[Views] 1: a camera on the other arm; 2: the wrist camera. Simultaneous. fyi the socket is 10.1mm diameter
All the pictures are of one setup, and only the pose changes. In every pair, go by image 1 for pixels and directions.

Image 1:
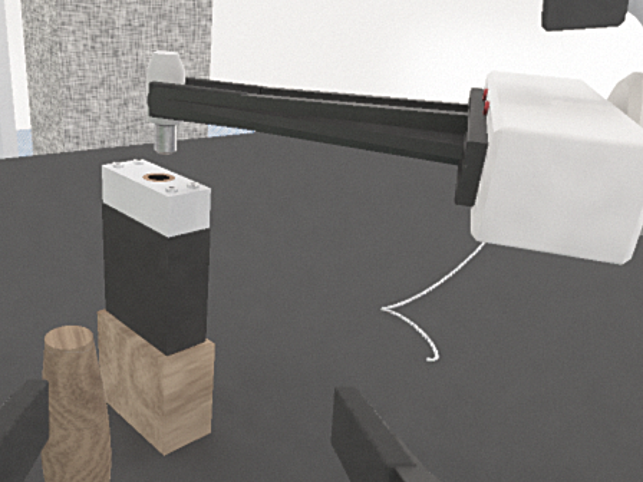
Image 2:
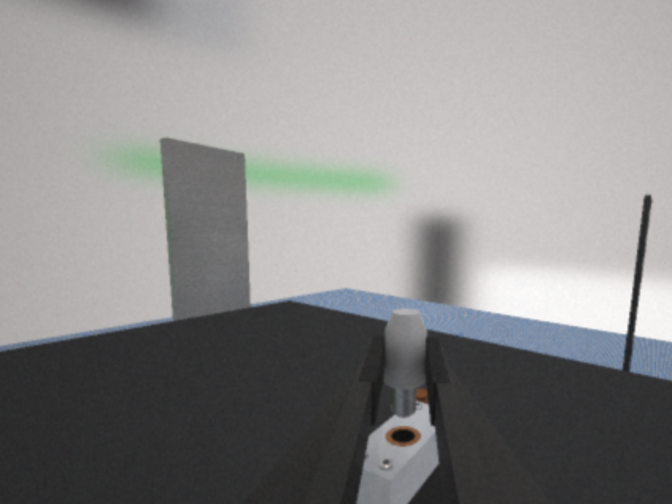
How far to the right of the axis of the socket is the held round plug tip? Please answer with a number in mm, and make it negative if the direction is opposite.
2.9
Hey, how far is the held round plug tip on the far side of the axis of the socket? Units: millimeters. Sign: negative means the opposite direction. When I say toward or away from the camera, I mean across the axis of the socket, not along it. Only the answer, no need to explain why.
-1.3
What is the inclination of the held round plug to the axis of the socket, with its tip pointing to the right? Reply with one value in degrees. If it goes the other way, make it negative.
0
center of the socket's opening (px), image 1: [158, 177]
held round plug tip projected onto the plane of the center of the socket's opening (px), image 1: [165, 178]

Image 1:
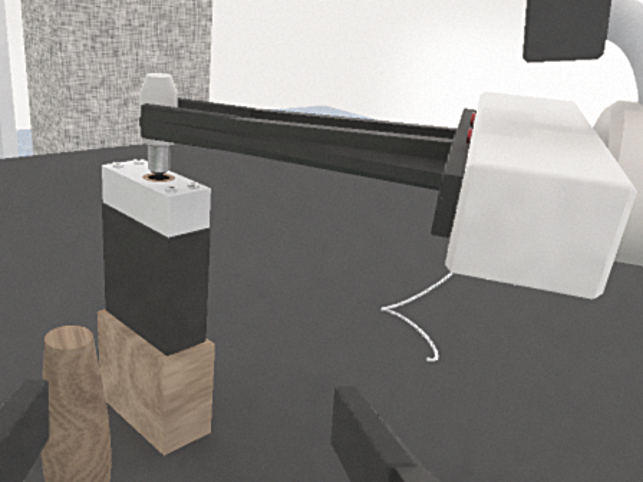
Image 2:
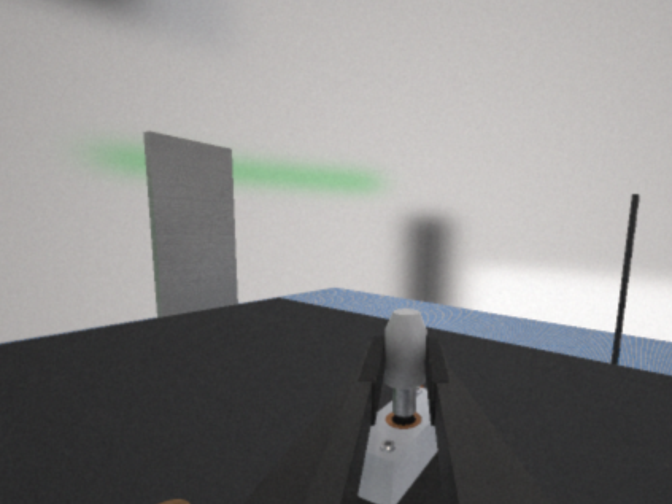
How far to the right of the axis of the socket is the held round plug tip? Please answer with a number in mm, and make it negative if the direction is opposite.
0.1
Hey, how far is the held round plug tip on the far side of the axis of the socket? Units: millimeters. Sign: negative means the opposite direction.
0.1
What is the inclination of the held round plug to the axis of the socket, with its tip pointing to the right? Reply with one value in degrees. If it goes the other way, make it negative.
0
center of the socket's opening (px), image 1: [158, 177]
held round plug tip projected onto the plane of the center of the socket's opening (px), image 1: [158, 177]
